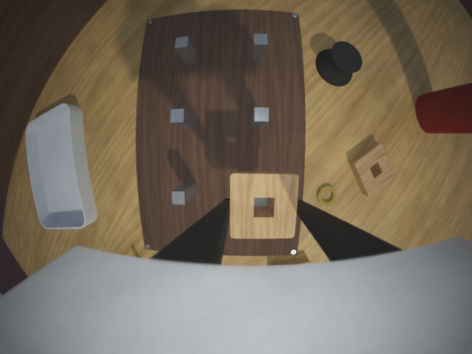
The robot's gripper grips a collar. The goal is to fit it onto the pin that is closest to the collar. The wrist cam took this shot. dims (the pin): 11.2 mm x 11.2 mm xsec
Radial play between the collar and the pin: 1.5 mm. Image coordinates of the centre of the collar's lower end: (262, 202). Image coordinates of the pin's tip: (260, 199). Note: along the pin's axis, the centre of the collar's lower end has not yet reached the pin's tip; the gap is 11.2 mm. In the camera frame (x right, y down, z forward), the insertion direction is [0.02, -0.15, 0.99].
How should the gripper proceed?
It's lined up and straight, so push it straight on.
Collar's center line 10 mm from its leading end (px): (263, 205)
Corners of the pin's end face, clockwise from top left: (253, 192), (267, 192), (266, 206), (253, 206)
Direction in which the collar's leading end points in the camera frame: [0.02, -0.15, 0.99]
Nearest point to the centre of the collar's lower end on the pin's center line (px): (261, 203)
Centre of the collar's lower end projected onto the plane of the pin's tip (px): (260, 198)
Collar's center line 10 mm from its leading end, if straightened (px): (263, 205)
